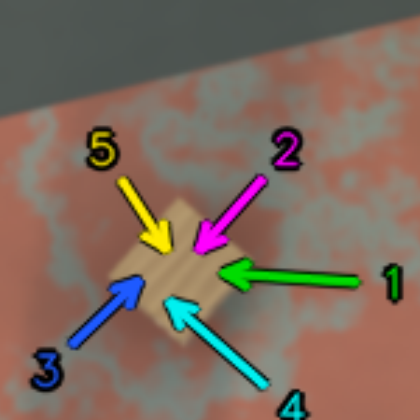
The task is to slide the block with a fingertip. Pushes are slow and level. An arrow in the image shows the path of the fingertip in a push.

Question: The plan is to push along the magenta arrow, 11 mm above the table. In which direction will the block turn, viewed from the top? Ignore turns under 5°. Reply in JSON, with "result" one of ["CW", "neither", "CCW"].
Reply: {"result": "neither"}
